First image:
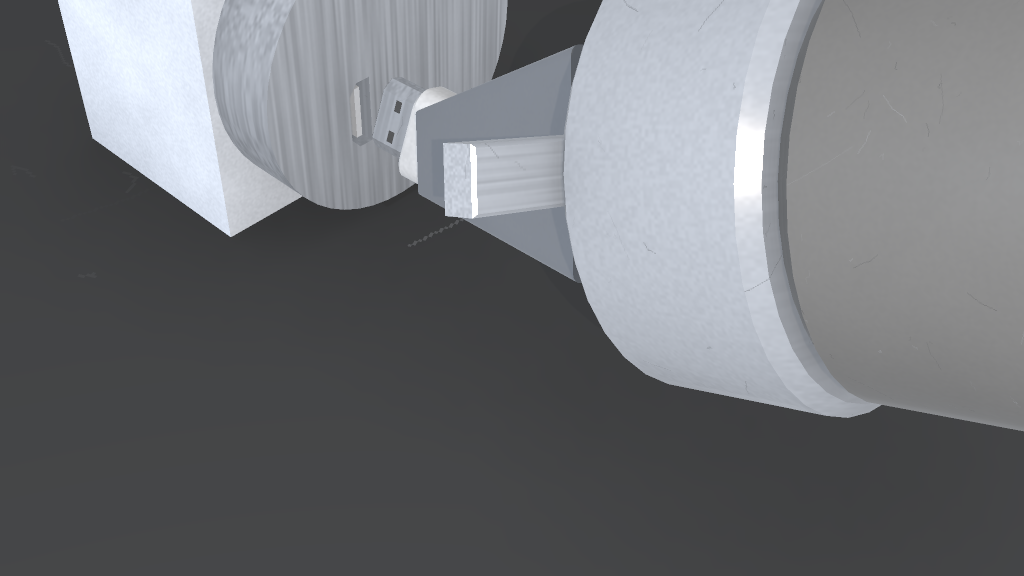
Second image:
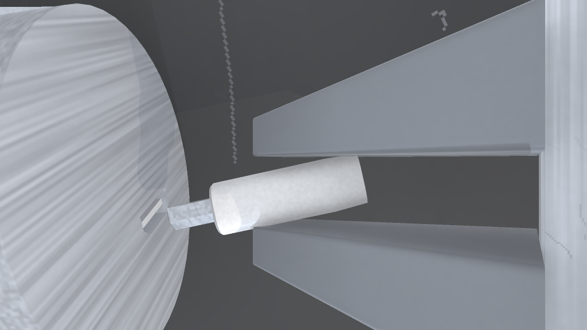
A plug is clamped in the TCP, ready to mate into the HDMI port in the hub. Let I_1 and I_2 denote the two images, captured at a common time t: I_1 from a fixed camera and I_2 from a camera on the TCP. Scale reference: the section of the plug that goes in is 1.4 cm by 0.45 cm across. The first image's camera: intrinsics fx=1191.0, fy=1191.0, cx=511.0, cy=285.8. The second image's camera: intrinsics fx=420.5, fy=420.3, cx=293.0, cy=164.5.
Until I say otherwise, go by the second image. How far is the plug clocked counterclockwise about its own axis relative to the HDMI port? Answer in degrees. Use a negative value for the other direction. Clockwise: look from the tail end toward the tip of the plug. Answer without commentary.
-20.9
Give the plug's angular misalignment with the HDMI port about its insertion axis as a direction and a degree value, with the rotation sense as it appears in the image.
clockwise 20.9 deg
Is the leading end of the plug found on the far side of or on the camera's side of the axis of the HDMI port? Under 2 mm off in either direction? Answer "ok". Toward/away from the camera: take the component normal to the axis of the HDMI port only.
camera's side
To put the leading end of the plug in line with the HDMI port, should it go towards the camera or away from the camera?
away
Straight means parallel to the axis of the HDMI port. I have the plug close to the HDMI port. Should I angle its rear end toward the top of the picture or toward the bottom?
Bottom
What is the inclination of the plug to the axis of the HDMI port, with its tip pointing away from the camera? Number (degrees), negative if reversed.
-0.2
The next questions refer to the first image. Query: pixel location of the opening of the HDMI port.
(360, 114)
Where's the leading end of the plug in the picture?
(384, 111)
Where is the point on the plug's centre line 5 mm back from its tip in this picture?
(404, 122)
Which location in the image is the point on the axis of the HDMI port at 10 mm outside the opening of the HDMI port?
(396, 134)
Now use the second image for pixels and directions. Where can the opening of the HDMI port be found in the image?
(156, 211)
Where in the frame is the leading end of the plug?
(181, 215)
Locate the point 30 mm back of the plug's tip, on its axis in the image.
(324, 185)
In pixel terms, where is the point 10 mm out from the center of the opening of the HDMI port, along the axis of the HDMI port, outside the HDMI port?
(201, 207)
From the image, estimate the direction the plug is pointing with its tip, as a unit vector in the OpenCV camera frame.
[-0.97, 0.21, 0.08]
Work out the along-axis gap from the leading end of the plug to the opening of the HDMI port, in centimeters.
0.67 cm
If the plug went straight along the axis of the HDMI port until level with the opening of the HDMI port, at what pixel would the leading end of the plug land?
(149, 219)
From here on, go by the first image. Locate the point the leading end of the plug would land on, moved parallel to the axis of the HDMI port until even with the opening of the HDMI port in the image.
(360, 97)
